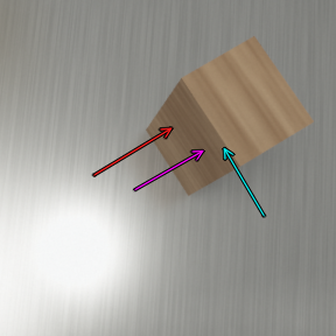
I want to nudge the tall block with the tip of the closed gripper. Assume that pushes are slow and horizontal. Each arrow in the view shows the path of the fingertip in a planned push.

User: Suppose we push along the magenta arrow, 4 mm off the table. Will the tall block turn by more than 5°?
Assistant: Yes.
